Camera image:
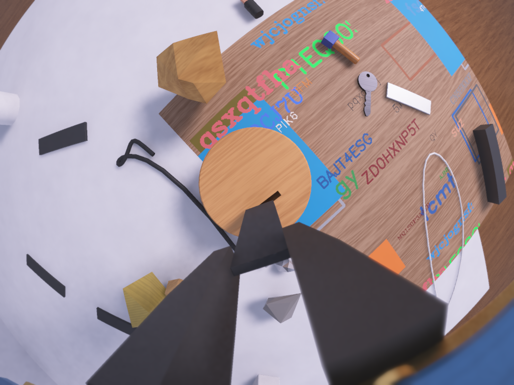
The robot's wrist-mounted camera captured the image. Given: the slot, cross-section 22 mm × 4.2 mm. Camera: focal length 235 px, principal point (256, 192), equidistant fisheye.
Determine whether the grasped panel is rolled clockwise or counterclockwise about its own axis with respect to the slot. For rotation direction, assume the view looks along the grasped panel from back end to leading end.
clockwise
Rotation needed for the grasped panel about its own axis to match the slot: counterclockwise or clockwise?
counterclockwise
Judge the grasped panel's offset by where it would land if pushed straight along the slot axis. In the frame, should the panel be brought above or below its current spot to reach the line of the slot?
Above
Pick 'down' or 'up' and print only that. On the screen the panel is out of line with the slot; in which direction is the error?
down
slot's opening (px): (267, 202)
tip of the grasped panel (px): (260, 207)
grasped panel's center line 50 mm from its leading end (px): (260, 226)
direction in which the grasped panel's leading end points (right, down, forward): [0.01, -0.14, 0.99]
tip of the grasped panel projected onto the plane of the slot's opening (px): (260, 206)
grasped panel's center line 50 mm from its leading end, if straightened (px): (260, 226)
